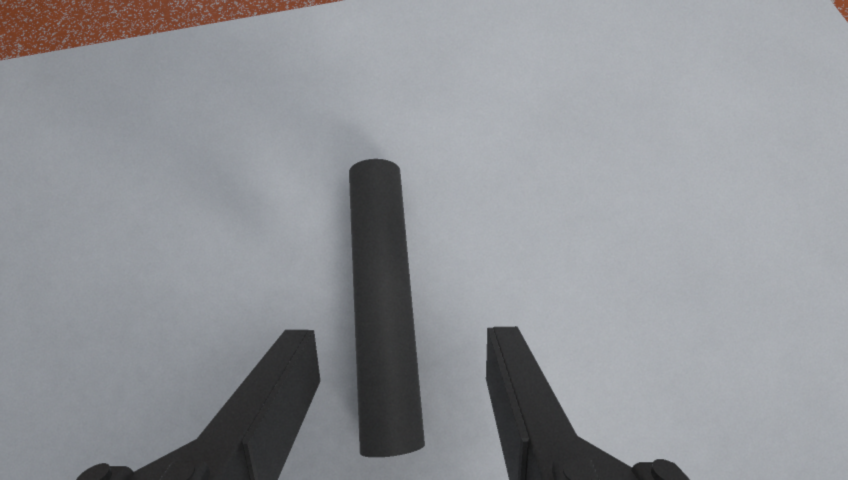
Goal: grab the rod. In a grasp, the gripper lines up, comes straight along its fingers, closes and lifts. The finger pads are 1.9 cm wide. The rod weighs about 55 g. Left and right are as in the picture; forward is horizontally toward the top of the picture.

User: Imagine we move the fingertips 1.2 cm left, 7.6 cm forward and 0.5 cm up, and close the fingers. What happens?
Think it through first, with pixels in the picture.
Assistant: Open fingertips: [300, 143] and [443, 140]
Their height above the table: 5.5 cm
Way in: clear.
Between the pads: nothing. They close 3.0 cm short of it.
Answer: The fingers miss it, and close on air.
